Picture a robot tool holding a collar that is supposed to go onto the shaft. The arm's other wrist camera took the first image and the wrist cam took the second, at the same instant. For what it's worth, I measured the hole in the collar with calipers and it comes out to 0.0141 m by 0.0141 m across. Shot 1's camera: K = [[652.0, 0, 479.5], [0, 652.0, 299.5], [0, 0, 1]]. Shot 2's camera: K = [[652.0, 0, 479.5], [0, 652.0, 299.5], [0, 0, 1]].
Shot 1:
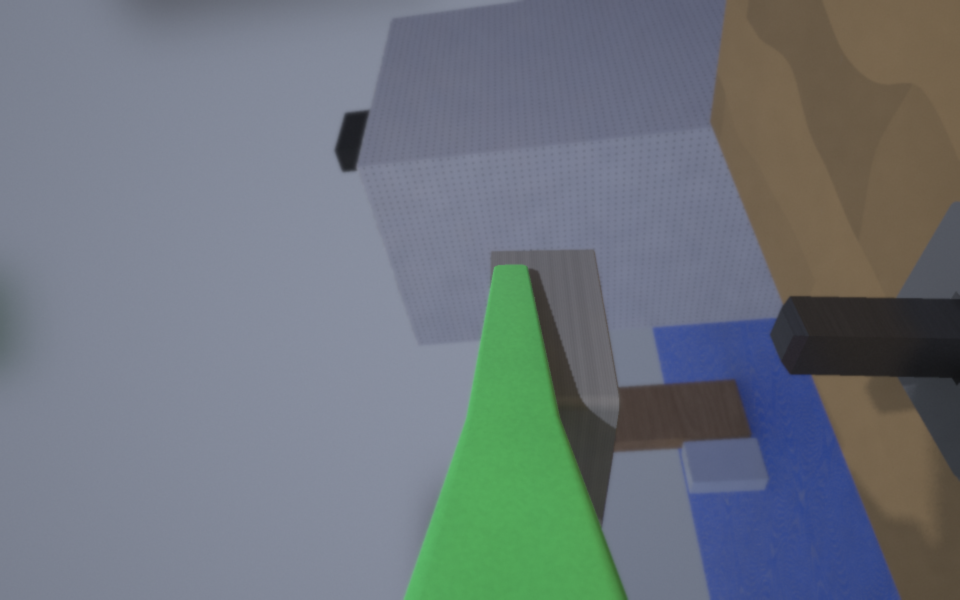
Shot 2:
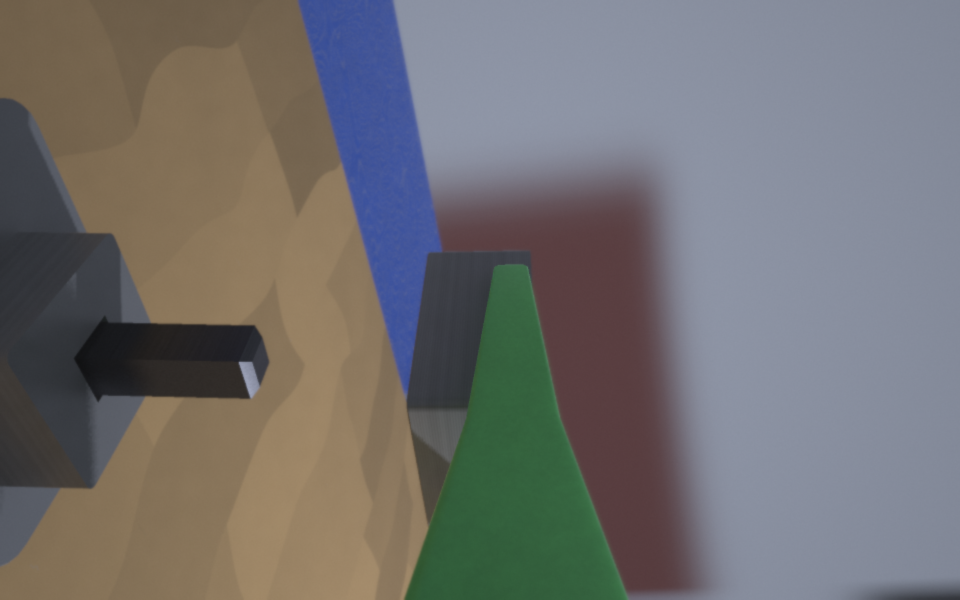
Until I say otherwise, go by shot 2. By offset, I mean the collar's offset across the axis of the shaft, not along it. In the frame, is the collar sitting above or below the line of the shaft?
Below
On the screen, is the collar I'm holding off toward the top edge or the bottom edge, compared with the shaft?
bottom
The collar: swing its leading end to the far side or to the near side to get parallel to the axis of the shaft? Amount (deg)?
near side, 2°
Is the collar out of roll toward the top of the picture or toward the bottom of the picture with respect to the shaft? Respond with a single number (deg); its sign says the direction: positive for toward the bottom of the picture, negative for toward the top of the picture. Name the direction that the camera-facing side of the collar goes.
2
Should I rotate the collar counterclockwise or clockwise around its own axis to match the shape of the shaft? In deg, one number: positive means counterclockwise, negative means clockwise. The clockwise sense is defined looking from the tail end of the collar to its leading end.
-2
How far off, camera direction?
11.8 mm too close to the camera.
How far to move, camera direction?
11.8 mm away from the camera.
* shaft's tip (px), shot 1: (780, 335)
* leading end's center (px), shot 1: (597, 390)
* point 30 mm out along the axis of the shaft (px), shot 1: (637, 332)
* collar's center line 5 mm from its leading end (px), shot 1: (572, 390)
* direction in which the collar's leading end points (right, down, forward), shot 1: [1.00, -0.01, -0.05]
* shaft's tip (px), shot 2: (261, 362)
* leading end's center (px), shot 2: (428, 391)
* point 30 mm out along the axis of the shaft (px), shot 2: (393, 364)
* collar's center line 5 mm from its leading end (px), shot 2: (453, 391)
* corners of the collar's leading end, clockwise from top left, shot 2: (428, 247), (443, 382), (429, 539), (405, 404)
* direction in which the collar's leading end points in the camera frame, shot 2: [-1.00, 0.01, 0.05]
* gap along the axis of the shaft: 39.2 mm
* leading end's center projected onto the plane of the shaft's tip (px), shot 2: (239, 387)
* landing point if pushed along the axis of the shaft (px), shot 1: (792, 394)
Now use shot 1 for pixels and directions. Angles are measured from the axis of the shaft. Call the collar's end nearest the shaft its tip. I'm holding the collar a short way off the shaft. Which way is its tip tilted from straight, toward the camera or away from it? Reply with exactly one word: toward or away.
toward
